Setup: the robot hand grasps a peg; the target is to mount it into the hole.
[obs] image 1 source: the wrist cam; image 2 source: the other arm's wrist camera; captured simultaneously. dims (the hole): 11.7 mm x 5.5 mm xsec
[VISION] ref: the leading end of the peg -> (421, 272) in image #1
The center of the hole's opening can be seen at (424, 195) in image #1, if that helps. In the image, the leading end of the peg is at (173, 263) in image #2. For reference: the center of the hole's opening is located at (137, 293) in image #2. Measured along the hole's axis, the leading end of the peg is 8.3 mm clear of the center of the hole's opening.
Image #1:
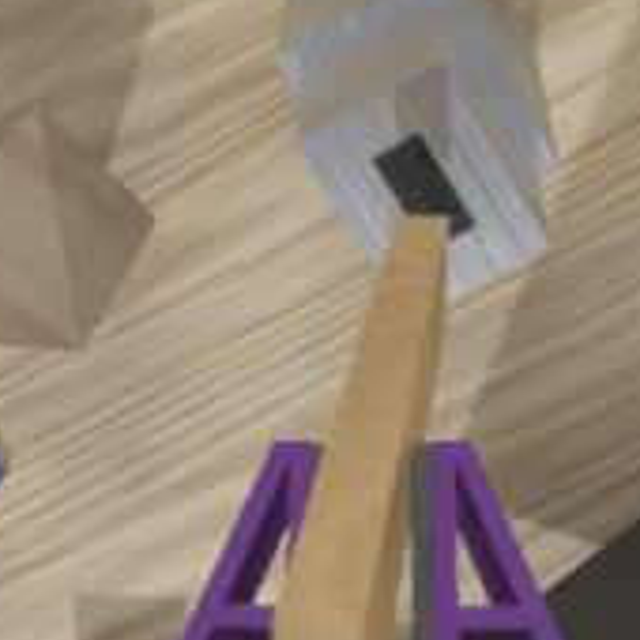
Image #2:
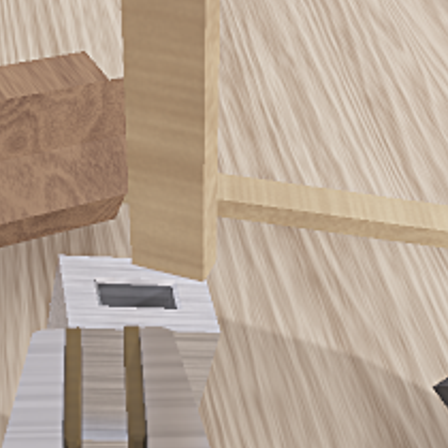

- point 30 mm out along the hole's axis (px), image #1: (432, 337)
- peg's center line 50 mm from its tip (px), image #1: (377, 459)
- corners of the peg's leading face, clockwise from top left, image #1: (397, 215), (449, 217), (445, 327), (395, 325)
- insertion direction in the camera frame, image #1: [-0.01, -0.58, 0.81]
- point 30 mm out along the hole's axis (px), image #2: (175, 127)
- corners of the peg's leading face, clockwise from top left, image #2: (145, 244), (215, 261), (203, 282), (131, 264)
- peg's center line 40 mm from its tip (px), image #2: (170, 17)
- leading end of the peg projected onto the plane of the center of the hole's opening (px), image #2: (163, 305)
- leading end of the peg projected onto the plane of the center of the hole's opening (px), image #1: (420, 235)
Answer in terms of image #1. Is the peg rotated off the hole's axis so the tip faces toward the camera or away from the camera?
away
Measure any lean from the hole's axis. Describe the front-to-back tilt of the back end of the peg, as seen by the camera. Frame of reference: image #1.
Leaning toward the camera
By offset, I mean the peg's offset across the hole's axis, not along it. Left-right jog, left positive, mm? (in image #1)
-0.7 mm
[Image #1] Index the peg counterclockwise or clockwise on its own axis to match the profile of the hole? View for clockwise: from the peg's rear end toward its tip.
counterclockwise
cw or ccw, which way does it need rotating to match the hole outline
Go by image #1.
ccw
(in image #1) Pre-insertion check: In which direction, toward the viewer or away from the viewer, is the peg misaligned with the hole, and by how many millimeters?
Away from the viewer, 4.4 mm
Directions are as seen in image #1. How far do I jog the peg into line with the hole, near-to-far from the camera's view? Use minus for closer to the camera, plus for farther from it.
-4.4 mm
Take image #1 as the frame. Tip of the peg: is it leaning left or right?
Right.
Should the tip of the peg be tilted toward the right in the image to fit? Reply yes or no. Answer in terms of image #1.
no
